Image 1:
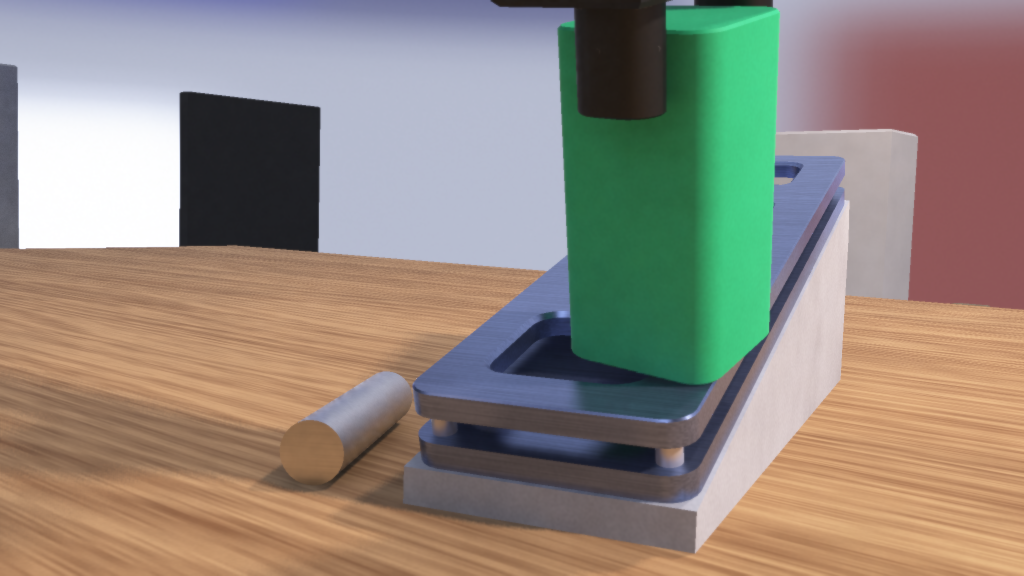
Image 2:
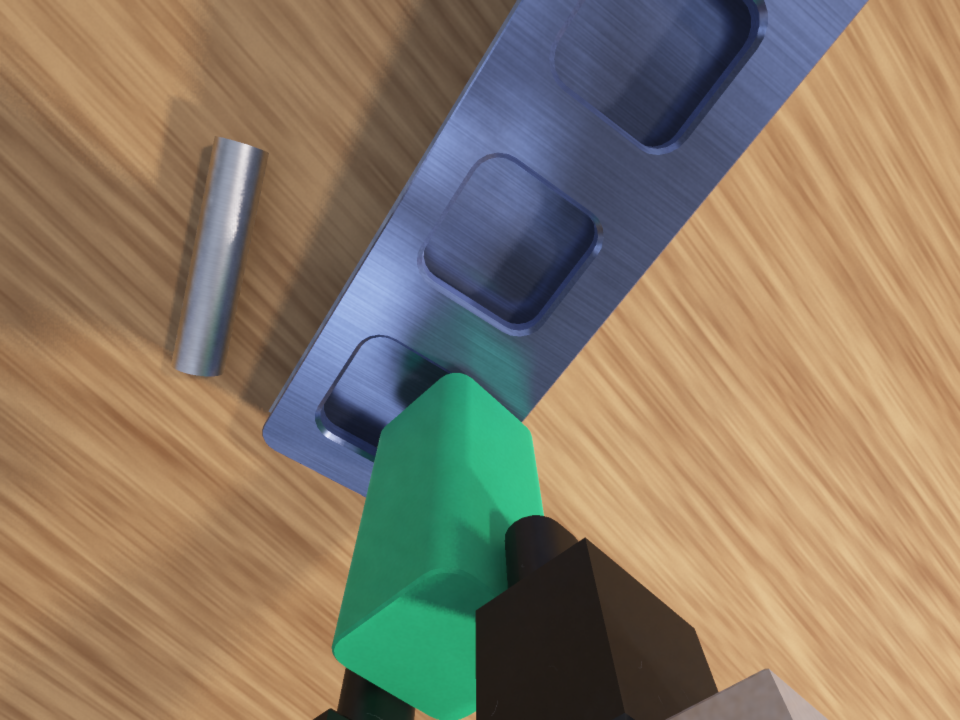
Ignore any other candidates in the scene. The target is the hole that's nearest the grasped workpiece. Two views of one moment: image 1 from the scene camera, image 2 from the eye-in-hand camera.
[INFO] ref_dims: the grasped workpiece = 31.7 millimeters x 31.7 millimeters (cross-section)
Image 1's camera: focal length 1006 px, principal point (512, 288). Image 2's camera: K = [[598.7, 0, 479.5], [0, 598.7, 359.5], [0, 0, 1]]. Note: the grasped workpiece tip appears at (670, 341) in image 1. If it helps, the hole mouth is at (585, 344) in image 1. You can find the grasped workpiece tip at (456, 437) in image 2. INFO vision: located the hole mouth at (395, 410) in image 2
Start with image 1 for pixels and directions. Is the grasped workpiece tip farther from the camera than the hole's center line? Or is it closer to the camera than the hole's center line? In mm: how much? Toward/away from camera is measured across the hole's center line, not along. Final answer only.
3 mm closer
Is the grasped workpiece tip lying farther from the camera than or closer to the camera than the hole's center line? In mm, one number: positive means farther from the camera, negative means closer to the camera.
-3
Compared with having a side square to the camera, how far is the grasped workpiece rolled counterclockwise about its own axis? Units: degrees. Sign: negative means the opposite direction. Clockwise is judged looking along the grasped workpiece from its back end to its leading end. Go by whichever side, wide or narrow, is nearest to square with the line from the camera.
-28
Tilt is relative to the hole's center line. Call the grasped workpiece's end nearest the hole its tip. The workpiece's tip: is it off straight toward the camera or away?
Away, by 3°.
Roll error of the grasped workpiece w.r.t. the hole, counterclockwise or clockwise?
Clockwise
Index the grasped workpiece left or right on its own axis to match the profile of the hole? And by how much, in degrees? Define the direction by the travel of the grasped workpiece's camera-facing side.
12 degrees right
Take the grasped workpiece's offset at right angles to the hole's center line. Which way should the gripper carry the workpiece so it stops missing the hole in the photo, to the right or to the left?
It should carry it to the left.
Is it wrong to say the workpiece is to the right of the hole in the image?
No
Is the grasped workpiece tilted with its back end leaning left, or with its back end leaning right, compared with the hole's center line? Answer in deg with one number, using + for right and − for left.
1
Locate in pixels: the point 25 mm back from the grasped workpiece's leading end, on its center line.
(670, 222)
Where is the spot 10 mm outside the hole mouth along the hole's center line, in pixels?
(582, 298)
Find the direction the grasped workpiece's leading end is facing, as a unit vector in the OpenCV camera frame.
[0.06, 0.93, 0.37]
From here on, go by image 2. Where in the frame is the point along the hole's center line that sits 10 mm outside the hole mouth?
(390, 430)
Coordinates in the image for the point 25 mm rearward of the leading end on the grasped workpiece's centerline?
(453, 502)
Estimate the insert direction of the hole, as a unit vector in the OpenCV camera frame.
[0.00, -0.43, 0.90]
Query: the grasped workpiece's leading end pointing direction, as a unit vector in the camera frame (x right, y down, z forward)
[-0.01, -0.47, 0.88]
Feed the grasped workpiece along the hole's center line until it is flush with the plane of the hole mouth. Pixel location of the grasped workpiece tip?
(456, 435)
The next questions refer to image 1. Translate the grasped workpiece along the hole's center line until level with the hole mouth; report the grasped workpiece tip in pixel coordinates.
(671, 346)
